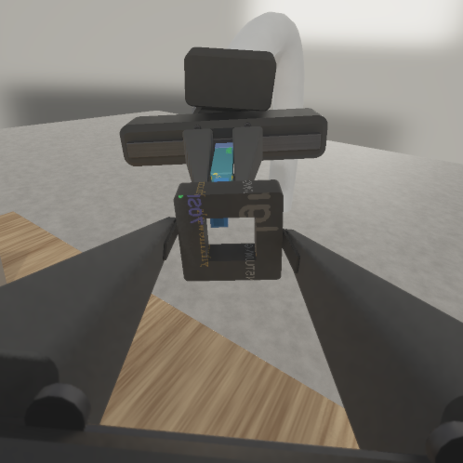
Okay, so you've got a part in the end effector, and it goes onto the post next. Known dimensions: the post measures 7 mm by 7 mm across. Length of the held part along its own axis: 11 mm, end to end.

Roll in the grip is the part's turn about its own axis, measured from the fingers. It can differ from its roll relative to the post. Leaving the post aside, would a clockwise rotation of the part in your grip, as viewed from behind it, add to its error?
No
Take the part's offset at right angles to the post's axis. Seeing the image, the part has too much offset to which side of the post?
The right
